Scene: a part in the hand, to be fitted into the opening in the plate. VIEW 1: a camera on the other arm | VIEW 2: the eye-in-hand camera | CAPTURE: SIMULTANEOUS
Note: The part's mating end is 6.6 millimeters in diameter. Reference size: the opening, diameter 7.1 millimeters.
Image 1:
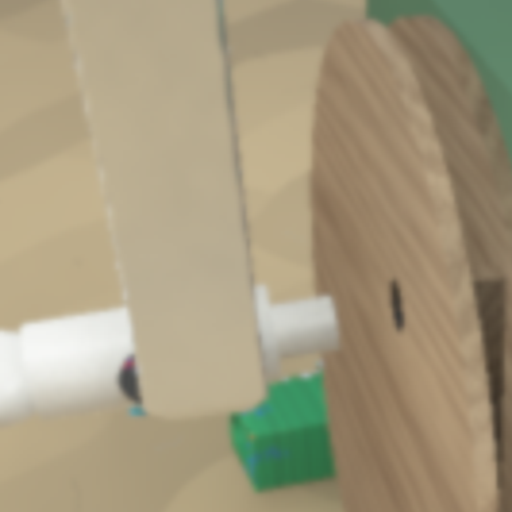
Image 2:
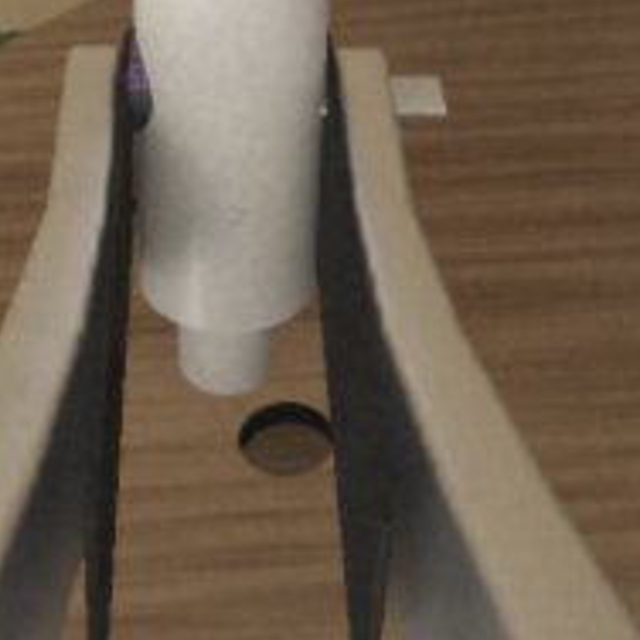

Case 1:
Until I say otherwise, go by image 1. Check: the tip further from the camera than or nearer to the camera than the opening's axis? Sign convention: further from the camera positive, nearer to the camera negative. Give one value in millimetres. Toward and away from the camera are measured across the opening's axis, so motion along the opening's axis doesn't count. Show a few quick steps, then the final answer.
Image 1: tip at [335, 322], opening at [397, 306]
Image 2: tip at [226, 364], opening at [286, 438]
Let g be the gap along the axis, d the offset away from image 1's camera, and s the offset downward in image 1
s ≈ 1.2 mm
In image 1 it looks 7.8 mm out along the axis: 0.98 g + 0.2 d = 7.8
In image 2 it looks -3.8 mm across the axis (right is positive): 0.89 d - 0.46 s = -3.8
Solving: g = 8.7 mm, d = -3.6 mm
Answer: -3.6
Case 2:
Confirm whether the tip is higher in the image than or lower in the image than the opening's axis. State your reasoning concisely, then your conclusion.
Tip at [335, 322], opening at [397, 306]
Gap along the axis ≈ 8.7 mm
Pushed straight in, it lands at [403, 314]
Its miss has a component of 9.2 px toward the bottom of the picture
Scale that way ≈ 7.99 px/mm
Offset = 9.2 / 7.99 = 1.2 mm
Answer: lower
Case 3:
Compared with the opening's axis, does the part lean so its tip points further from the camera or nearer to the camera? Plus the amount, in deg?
nearer, 7°
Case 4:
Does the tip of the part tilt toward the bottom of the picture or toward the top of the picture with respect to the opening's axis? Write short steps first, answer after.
Tip at [335, 322]
30 mm back along its center line: [90, 364]
If it were straight, that would be at [86, 350]
The difference has a component of 14.5 px toward the bottom of the picture
At about 8.39 px/mm, that's 14.5 / 8.39 = 1.7 mm
Its tail end leans asin(1.7 / 30) = 3° that way, so its tip points toward the top of the picture
Answer: up
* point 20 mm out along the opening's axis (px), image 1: [239, 323]
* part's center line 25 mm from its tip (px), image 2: [231, 50]
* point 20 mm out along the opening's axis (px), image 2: [270, 233]
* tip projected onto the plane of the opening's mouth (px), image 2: [234, 448]
